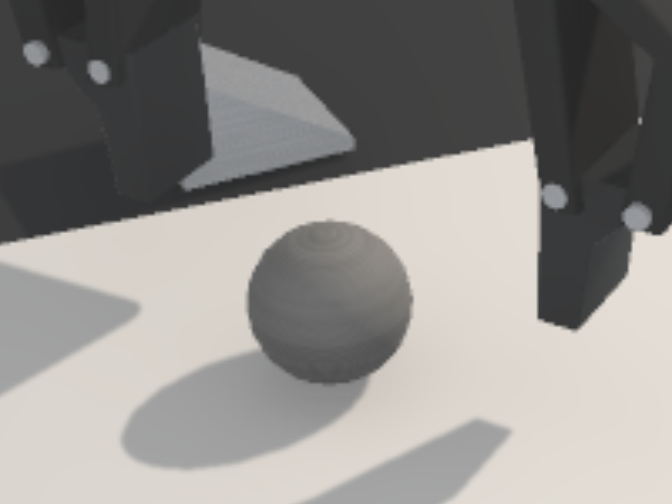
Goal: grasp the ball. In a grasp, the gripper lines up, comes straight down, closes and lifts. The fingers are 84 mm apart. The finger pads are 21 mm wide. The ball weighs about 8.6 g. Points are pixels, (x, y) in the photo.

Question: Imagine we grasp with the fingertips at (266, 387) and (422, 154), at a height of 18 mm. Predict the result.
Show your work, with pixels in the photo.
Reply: Way in: clear.
The fingers overlap it by 13 mm from their tips.
Width at the pads: 29 mm
Once gripped, the pads press on it about 10° from head-on.
Weight: about 8.6 g
Center of mass: (330, 302), 1 mm horizontally from the middle of where it's gripped
The pads can hold that.
Answer: It's held firmly, and lifts cleanly.
